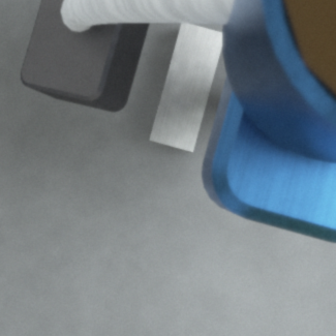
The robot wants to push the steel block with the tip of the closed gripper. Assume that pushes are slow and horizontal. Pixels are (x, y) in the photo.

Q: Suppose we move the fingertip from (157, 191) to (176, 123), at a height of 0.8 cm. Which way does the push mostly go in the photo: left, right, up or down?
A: up

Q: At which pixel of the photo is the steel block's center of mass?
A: (186, 88)

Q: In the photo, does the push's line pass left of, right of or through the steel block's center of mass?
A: Through it

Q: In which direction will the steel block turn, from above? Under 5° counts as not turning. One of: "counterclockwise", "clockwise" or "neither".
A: neither
